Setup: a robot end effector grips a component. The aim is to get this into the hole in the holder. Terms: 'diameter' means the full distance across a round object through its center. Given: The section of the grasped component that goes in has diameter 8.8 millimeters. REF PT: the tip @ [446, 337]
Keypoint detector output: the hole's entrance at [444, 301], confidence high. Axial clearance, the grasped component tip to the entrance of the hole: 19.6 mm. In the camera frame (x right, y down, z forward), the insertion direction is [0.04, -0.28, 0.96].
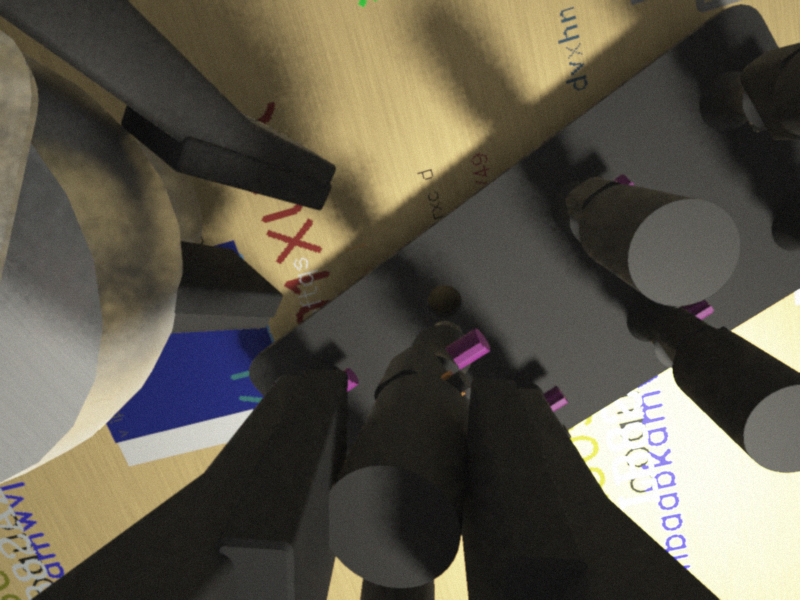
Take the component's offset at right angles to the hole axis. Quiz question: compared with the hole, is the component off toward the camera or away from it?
Away from it
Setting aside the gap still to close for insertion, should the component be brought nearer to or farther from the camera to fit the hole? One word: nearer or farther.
nearer
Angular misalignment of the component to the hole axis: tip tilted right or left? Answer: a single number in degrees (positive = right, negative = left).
+8
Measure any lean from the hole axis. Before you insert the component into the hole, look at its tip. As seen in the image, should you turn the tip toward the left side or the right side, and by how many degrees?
The left side, 8 degrees
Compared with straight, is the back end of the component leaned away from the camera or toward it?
Toward the camera
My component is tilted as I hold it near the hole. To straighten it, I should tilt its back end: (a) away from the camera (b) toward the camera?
a
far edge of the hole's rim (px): [446, 317]
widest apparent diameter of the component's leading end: 33 px
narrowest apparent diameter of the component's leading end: 31 px
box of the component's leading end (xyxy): [429, 321, 462, 352]
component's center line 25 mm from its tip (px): [435, 375]
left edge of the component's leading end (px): [430, 338]
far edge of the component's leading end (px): [448, 352]
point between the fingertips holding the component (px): [405, 447]
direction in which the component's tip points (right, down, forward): [0.18, -0.25, 0.95]
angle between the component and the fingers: 8°
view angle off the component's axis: 19°
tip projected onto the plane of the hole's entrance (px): [443, 313]
